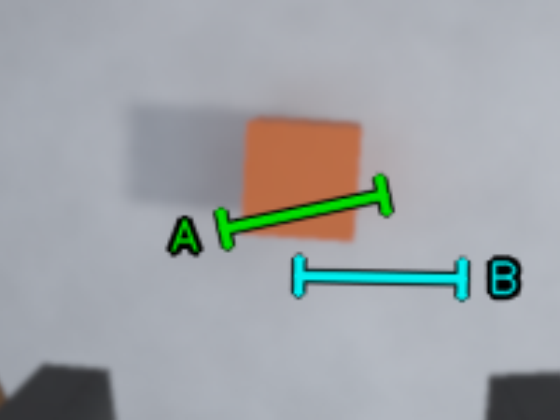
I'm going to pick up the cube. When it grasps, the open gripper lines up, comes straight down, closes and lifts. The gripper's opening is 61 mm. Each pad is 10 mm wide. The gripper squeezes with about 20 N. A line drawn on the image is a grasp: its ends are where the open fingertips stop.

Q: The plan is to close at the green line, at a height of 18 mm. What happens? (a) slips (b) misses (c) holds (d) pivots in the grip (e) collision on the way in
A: c
